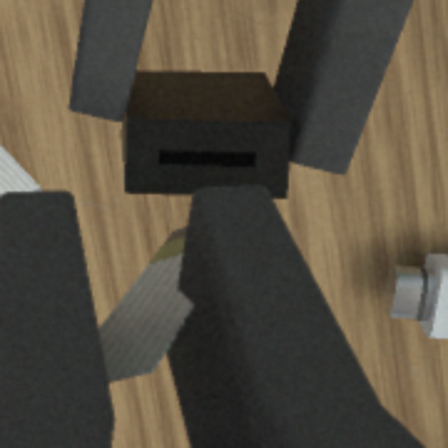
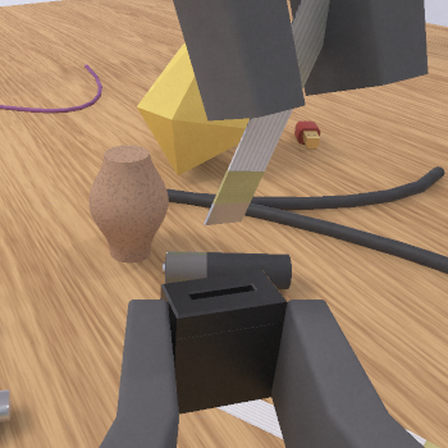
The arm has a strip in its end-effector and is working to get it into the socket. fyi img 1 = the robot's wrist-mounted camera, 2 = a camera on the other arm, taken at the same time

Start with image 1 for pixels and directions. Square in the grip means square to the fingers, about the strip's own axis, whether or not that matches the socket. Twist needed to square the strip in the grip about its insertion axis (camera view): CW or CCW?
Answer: CW
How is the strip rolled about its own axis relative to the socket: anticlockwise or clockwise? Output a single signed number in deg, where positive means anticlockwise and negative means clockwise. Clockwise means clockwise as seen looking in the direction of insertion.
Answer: +28
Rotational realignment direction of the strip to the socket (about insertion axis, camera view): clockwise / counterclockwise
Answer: clockwise
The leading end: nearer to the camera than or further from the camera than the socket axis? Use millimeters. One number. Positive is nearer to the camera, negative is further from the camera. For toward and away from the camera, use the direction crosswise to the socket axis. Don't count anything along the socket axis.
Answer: -2.6
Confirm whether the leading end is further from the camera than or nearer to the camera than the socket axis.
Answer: further
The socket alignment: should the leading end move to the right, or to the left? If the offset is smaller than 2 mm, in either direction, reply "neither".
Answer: neither
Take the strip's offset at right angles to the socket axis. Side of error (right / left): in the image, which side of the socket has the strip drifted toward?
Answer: Left
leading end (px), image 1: [214, 219]
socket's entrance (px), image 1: [207, 159]
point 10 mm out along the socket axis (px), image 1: [214, 188]
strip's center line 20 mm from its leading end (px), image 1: [163, 291]
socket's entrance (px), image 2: [222, 291]
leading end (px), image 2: [223, 222]
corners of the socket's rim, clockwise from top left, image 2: [189, 292], [251, 283], [255, 289], [192, 298]
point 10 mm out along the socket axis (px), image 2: [227, 243]
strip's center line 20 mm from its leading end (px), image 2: [272, 113]
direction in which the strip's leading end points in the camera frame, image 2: [-0.31, 0.86, 0.41]
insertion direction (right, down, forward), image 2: [0.02, 0.86, 0.50]
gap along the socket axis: 12.6 mm
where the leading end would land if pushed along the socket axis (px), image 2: [217, 282]
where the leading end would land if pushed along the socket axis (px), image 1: [204, 180]
